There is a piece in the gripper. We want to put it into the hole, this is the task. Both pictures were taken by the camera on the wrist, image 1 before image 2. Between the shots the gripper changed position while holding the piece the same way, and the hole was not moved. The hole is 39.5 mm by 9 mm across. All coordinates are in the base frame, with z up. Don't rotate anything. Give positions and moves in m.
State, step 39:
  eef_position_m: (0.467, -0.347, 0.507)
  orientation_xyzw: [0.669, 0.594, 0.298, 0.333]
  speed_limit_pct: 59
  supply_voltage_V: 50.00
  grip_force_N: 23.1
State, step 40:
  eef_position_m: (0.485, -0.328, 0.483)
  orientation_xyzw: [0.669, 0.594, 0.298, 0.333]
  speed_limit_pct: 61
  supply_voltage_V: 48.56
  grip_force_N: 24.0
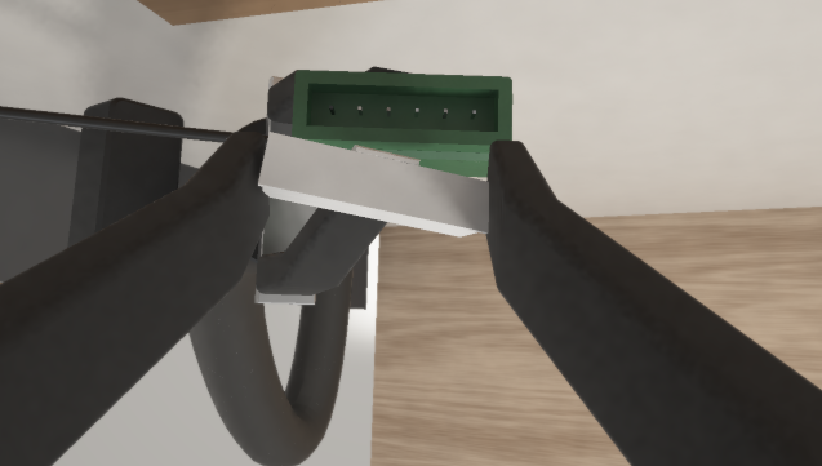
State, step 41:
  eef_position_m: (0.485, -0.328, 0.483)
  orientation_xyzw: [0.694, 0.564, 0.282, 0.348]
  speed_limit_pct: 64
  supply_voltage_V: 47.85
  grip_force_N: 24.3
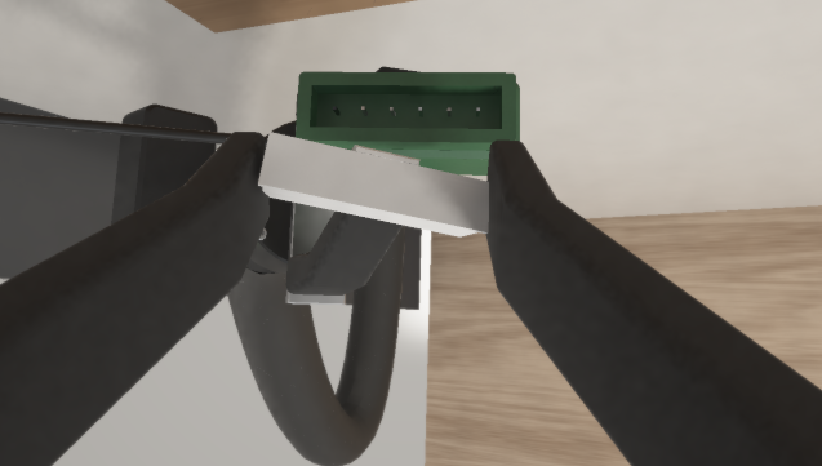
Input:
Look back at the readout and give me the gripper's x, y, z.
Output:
(0.485, -0.328, 0.483)
